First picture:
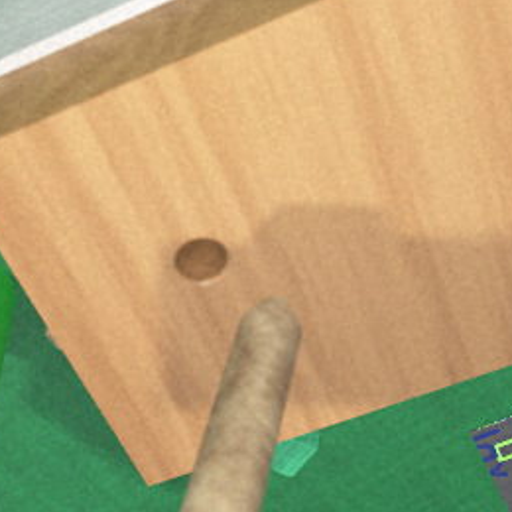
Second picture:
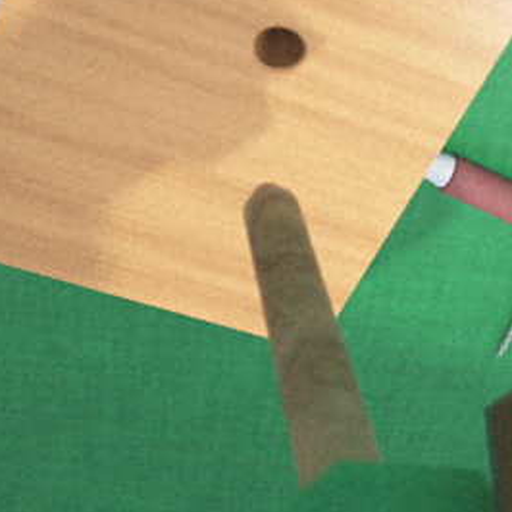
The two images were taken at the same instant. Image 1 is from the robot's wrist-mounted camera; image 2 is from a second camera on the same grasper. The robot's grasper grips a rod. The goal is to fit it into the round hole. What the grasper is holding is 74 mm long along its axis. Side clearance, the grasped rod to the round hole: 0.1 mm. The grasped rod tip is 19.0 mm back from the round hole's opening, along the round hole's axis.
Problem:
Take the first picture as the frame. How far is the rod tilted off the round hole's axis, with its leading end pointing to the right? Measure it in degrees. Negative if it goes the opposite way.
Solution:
19

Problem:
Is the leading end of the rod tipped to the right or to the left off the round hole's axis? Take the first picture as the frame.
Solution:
right

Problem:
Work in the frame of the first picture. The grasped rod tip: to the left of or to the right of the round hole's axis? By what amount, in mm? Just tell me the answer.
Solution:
7.8 mm right

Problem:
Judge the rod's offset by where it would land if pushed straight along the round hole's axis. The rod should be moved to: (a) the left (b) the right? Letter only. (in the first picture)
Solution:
a

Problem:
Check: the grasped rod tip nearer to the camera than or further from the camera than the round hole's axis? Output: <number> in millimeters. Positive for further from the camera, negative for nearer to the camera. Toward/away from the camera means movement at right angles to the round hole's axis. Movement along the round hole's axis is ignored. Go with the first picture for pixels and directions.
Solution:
-4.9

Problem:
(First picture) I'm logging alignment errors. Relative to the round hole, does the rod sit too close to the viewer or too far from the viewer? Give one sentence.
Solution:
It sits too close to the viewer.
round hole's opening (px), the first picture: [202, 262]
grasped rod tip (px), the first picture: [276, 307]
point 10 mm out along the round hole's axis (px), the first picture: [210, 306]
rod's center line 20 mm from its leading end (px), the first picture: [243, 426]
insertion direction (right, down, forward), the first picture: [-0.02, -0.52, 0.86]
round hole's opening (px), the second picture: [278, 49]
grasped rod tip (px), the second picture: [266, 194]
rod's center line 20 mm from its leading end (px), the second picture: [291, 286]
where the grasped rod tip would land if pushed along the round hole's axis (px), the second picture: [279, 101]
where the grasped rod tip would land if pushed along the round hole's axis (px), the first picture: [251, 220]

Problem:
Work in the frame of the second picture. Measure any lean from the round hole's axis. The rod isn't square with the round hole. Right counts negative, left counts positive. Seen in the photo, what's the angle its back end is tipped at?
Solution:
-11°

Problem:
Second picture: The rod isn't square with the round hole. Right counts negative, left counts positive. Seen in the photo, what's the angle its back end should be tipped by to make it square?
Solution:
11°
